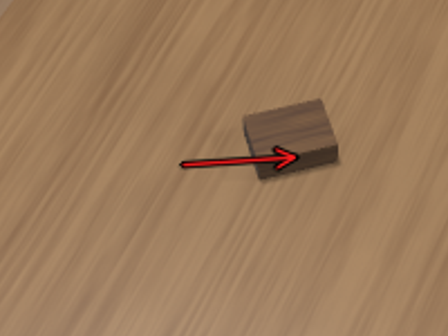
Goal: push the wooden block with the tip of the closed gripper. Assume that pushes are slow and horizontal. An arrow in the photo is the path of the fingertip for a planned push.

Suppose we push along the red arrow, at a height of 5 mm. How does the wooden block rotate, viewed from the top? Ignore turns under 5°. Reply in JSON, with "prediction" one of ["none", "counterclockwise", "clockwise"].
{"prediction": "counterclockwise"}
